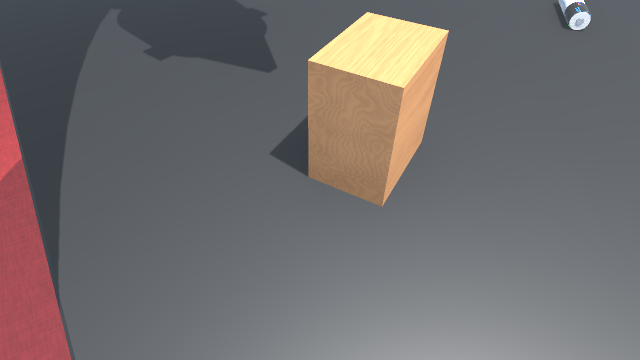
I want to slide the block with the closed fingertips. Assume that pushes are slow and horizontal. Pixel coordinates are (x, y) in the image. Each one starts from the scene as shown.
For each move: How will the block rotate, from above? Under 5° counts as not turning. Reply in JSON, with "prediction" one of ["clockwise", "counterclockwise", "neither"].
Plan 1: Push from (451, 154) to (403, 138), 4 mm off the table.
{"prediction": "counterclockwise"}
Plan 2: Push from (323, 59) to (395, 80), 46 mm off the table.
{"prediction": "clockwise"}
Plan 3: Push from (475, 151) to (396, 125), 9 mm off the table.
{"prediction": "counterclockwise"}
